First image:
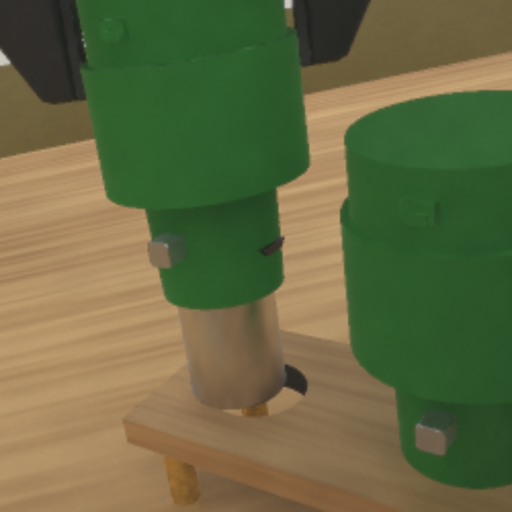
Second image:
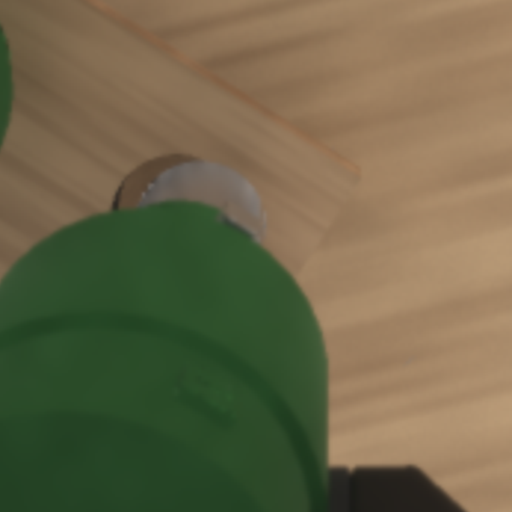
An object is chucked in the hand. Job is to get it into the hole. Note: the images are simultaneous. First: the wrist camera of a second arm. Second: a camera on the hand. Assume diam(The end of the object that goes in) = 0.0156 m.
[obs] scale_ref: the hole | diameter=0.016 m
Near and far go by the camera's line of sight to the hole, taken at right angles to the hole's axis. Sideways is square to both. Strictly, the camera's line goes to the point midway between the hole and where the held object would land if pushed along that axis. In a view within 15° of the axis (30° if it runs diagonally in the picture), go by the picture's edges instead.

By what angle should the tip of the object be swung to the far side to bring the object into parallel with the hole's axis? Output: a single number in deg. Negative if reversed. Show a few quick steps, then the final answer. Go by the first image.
If it were straight, the object would be seen about 56° from end-on
It's seen about 61° from end-on
Its rear end leans 61 - 56 = 5° to the far side, so its tip points to the near side
Answer: 5
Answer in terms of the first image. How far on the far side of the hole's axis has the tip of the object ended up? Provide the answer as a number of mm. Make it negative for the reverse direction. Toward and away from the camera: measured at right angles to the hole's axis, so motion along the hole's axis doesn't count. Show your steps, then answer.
The first image: tip at (239, 386), hole at (258, 387)
The second image: tip at (201, 221), hole at (176, 219)
Let g be the gap along the axis, d the offset away from the first image's camera, and s the offset to the right in the first image
s ≈ -3.1 mm
In the first image it looks 0.7 mm out along the axis: 0.83 g + 0.56 d + 0.01 s = 0.7
In the second image it looks -1.1 mm out along the axis: 0.32 g + 0.8 d + 0.5 s = -1.1
Solving: g = 0.7 mm, d = 0.3 mm
Answer: 0.3
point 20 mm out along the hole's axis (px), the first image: (243, 280)
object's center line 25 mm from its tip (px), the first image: (217, 244)
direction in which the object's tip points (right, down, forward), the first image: [0.16, 0.91, 0.37]
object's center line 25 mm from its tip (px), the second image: (169, 319)
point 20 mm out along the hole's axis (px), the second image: (145, 278)
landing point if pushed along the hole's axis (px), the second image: (202, 220)
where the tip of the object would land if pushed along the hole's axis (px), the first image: (239, 389)
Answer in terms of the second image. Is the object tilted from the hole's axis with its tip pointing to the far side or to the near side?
near side
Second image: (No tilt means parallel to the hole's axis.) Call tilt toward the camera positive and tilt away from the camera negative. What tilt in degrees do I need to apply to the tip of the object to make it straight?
-4°
